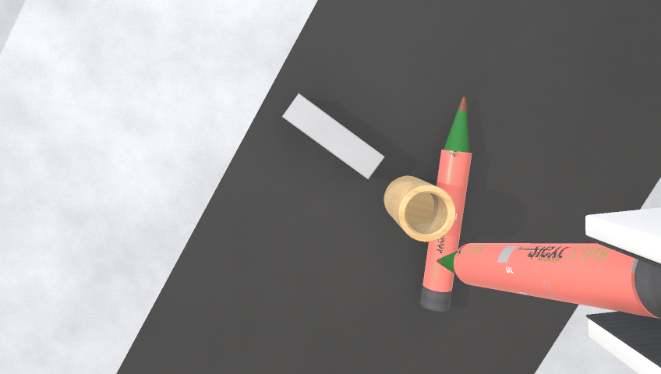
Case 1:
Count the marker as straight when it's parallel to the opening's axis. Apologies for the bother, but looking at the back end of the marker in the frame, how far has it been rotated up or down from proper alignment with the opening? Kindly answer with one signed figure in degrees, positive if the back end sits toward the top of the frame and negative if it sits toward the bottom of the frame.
+14°
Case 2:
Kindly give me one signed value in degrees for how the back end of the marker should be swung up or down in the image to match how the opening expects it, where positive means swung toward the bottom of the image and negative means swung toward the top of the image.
+14°
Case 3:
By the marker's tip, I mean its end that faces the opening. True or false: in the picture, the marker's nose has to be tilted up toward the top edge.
True
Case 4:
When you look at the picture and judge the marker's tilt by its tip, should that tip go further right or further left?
The tip should go further right.
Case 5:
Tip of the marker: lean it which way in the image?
Right
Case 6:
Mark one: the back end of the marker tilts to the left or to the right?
right
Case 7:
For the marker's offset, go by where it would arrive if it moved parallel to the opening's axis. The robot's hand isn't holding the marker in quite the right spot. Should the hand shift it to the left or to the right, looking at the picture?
It should shift it to the left.
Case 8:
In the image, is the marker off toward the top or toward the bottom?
Bottom
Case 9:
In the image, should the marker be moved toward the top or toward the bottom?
Top
